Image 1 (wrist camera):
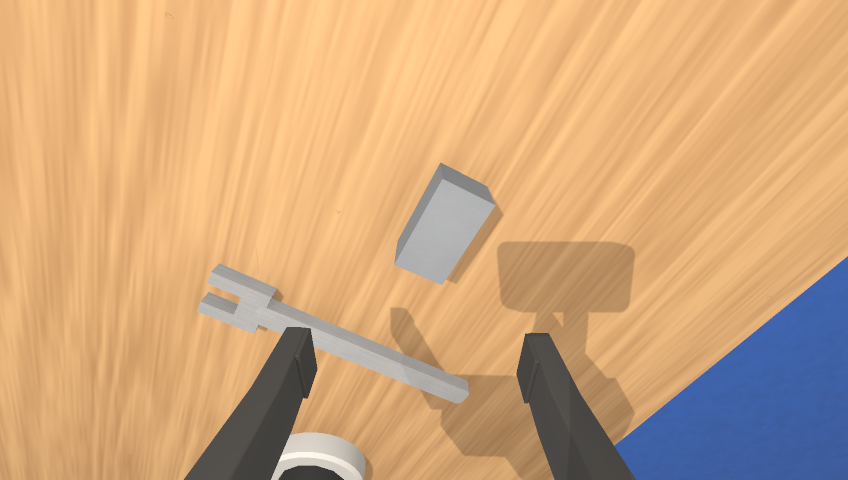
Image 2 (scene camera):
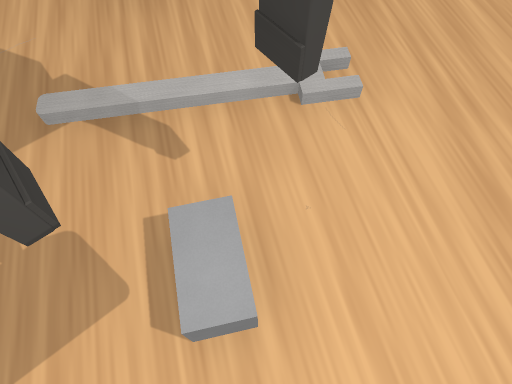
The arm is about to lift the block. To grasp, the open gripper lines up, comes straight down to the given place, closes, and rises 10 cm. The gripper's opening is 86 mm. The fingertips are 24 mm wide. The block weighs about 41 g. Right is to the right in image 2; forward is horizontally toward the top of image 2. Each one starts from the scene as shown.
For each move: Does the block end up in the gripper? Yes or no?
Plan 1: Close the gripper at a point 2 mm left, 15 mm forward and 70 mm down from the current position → No
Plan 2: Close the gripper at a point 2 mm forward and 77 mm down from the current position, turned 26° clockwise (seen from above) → Yes
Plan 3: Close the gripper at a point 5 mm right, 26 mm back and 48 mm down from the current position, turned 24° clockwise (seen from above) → No
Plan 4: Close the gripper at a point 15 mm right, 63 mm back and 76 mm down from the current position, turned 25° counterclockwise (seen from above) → No
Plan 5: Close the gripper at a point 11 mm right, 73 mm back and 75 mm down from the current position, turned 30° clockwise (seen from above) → No
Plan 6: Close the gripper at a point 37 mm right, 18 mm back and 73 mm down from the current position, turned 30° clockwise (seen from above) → No
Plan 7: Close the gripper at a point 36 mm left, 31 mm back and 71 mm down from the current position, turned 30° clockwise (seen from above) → No
